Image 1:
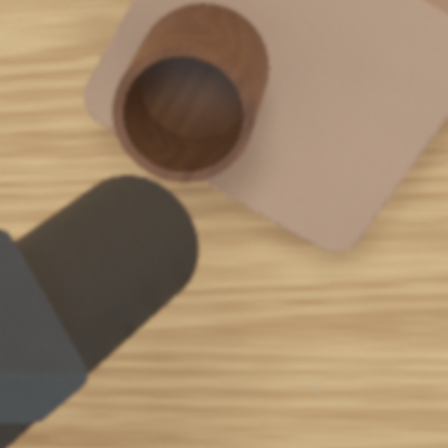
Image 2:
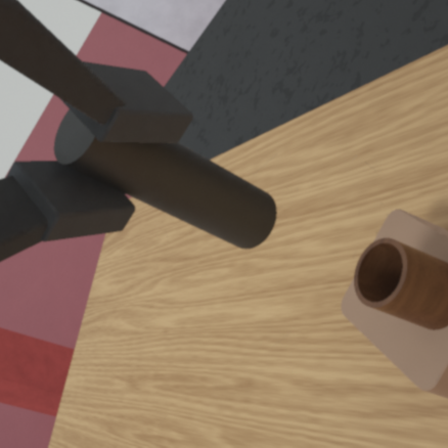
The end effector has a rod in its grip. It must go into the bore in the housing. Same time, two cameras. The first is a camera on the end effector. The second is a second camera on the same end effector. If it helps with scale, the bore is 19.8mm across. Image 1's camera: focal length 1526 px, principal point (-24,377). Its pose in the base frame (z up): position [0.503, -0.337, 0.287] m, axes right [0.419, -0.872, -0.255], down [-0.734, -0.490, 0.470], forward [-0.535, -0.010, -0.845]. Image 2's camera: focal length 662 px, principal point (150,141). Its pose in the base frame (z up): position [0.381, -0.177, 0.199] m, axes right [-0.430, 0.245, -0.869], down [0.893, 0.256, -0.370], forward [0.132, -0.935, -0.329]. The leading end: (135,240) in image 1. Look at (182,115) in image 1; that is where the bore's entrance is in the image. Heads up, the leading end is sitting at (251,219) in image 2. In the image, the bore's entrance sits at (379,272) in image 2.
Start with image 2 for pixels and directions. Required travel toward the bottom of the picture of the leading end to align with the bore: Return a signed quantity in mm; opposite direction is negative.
0.4
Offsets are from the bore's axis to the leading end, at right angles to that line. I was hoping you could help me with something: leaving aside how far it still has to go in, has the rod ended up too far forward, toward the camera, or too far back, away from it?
back
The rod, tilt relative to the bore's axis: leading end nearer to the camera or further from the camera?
further
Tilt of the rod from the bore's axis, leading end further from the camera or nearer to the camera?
further
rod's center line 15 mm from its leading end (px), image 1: (84,281)
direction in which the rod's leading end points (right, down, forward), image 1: [0.51, -0.41, 0.75]
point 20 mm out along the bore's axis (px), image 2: (331,252)
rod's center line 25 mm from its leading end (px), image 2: (194,189)
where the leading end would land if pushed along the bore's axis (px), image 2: (378,270)
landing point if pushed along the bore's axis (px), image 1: (186,119)
